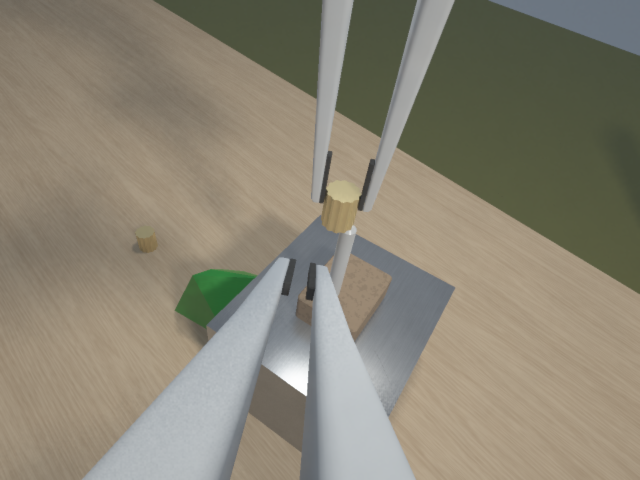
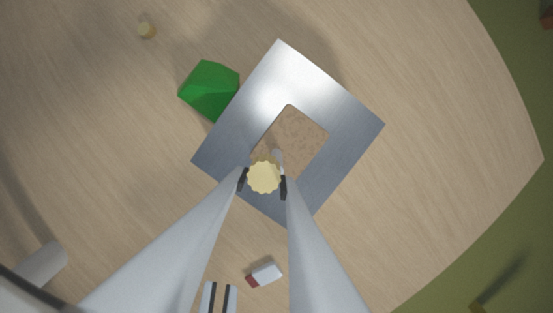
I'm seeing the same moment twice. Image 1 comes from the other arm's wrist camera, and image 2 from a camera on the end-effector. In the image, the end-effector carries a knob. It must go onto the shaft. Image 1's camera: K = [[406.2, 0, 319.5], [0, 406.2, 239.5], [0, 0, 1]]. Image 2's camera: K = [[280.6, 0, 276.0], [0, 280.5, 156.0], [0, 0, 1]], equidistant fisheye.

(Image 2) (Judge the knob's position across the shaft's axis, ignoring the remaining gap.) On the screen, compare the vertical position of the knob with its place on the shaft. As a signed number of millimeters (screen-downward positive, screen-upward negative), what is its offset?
-2.9 mm
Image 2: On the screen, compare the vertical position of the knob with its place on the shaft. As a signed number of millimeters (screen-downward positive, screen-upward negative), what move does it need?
+2.9 mm
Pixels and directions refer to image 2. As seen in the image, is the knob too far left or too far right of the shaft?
Too far left
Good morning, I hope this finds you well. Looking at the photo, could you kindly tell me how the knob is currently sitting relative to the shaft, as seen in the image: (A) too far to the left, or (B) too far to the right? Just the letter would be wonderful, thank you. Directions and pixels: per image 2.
A
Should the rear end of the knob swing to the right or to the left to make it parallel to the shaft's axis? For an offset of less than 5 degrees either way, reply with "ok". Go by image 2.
ok
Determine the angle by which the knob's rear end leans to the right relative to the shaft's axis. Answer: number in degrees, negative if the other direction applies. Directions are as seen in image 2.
0
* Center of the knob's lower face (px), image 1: [337, 221]
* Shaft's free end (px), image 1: [349, 226]
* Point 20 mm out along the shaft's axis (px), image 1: [356, 197]
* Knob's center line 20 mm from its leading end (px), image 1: [343, 192]
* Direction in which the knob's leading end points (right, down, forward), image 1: [-0.13, 0.69, 0.72]
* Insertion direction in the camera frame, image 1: [-0.13, 0.69, 0.72]
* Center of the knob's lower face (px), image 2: [265, 167]
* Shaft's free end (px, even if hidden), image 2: [276, 172]
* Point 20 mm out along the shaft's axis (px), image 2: [276, 182]
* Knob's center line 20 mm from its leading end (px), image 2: [263, 177]
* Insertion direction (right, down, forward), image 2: [0.00, -0.20, 0.98]
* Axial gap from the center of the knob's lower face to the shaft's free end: 0.2 mm
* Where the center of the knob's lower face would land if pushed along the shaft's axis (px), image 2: [265, 167]
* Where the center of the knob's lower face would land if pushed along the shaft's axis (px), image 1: [337, 221]
